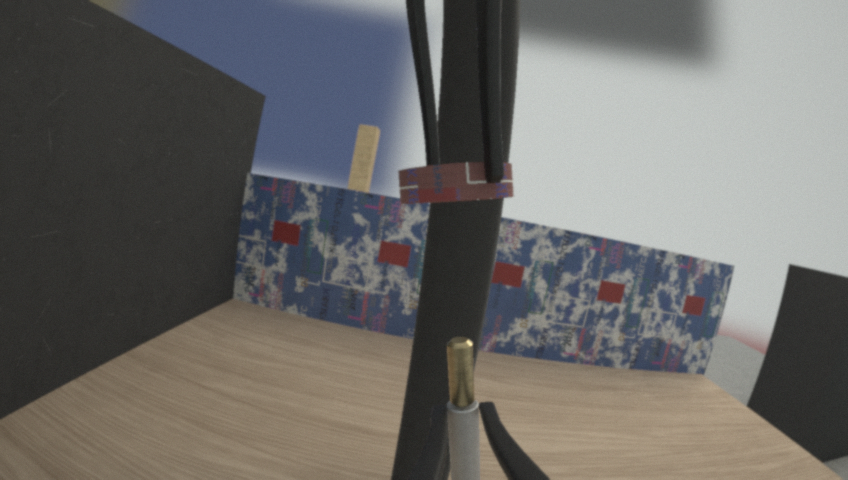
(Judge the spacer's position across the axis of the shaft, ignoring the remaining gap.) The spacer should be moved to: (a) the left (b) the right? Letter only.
a
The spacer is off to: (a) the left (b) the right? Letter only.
b
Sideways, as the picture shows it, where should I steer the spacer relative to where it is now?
Further left
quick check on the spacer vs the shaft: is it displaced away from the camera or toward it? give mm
away from the camera, 2.0 mm
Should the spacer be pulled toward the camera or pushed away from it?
pulled
